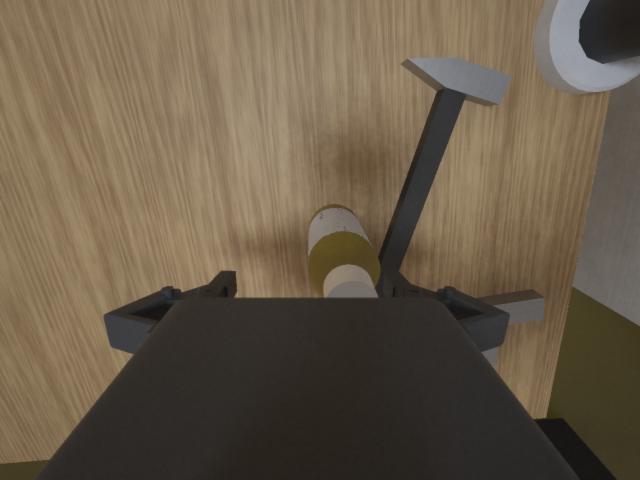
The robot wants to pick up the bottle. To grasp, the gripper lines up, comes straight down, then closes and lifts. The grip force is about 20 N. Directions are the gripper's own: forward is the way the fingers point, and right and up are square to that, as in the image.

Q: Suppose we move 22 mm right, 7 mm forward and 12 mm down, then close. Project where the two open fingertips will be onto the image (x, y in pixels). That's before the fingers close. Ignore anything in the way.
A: (283, 295) and (420, 295)

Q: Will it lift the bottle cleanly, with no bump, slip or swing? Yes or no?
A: Yes

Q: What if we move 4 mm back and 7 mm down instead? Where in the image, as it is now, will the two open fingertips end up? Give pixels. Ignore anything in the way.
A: (235, 297) and (384, 297)

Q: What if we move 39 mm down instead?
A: (242, 347) and (377, 347)

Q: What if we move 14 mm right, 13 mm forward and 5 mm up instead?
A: (268, 260) and (404, 261)

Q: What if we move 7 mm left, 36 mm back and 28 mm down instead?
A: (205, 380) and (381, 379)
